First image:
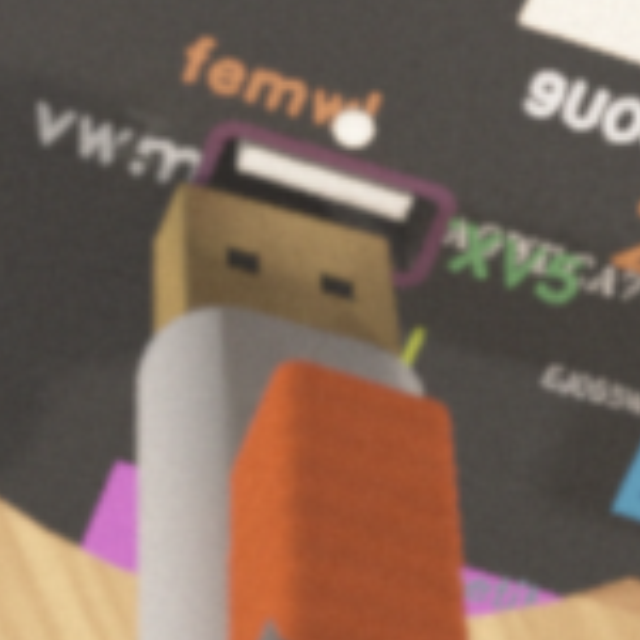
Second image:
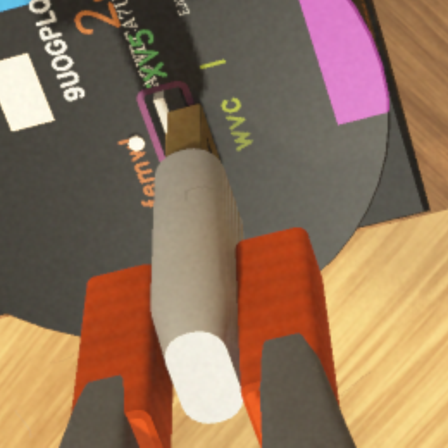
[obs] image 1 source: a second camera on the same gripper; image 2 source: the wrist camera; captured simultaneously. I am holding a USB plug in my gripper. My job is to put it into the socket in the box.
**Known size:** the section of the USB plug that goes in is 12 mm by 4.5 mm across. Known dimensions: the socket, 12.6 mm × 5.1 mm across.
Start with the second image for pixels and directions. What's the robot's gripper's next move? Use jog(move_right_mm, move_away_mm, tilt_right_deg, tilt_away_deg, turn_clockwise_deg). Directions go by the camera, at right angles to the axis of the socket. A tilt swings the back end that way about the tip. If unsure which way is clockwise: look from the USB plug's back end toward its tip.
jog(-2.7, -1.3, -1, 4, 0)
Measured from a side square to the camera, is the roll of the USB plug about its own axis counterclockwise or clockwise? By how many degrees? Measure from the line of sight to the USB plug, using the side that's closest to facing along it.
Counterclockwise, 16°
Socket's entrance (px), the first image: (319, 204)
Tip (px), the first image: (271, 241)
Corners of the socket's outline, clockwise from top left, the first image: (227, 132), (443, 201), (410, 275), (196, 207)
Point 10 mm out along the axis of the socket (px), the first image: (322, 312)
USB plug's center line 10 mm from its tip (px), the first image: (279, 359)
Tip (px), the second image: (197, 147)
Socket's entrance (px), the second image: (176, 131)
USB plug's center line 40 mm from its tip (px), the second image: (203, 363)
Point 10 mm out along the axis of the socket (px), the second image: (175, 179)
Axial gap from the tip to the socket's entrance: 2 mm
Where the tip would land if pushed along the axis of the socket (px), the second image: (197, 140)
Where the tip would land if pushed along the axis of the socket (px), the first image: (271, 225)
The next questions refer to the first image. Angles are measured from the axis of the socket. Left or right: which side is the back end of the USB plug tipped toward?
Right
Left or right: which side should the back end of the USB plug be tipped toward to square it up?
Left
